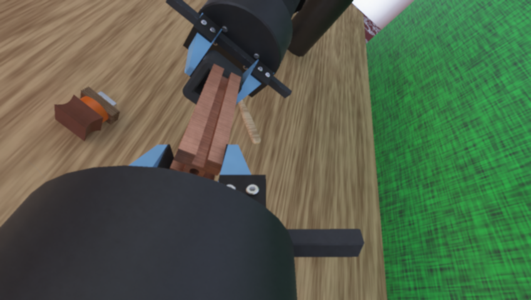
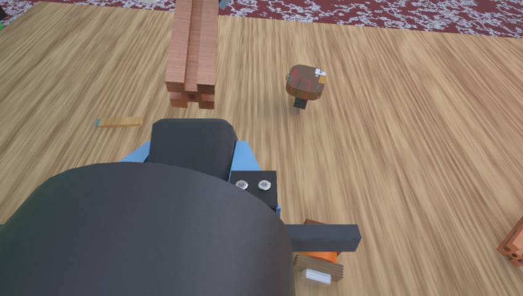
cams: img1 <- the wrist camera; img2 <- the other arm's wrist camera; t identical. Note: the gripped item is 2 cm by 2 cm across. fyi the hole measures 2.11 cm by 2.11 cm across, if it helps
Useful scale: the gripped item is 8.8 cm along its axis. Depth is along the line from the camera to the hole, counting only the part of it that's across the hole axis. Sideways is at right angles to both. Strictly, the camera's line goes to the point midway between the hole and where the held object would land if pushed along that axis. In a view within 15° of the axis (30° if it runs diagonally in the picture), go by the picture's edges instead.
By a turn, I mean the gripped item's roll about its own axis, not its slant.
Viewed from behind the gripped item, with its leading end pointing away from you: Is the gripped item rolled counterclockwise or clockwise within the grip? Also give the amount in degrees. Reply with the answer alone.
29 degrees clockwise
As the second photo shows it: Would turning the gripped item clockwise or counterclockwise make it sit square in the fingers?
Clockwise
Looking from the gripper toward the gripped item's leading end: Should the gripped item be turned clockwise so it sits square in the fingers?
No
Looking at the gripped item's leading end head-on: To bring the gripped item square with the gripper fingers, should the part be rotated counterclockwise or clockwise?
Clockwise
